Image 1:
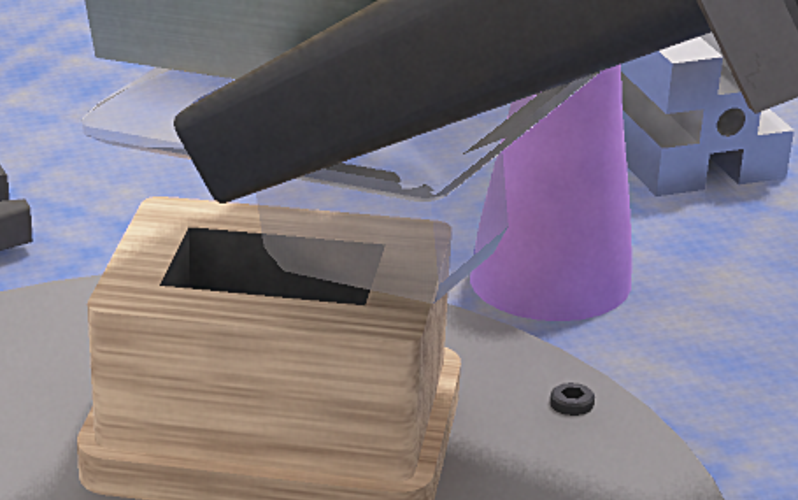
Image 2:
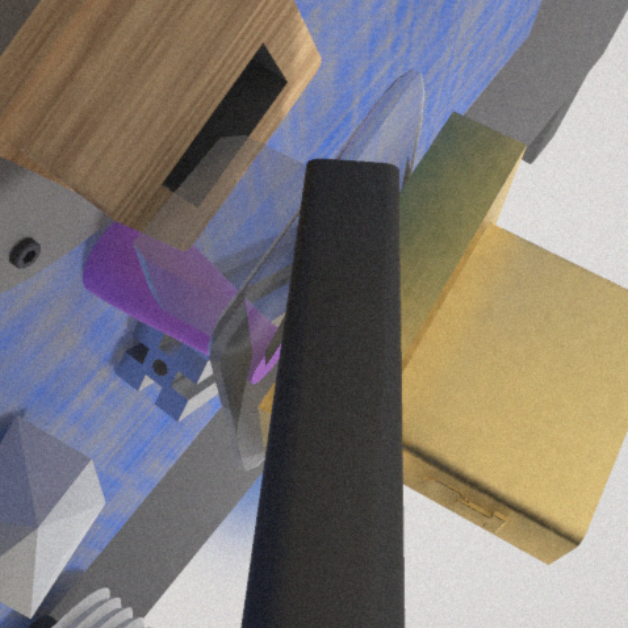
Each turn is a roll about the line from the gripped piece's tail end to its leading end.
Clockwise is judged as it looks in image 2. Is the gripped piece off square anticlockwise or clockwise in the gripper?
Clockwise
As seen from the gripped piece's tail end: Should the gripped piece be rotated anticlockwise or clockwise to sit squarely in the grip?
Anticlockwise
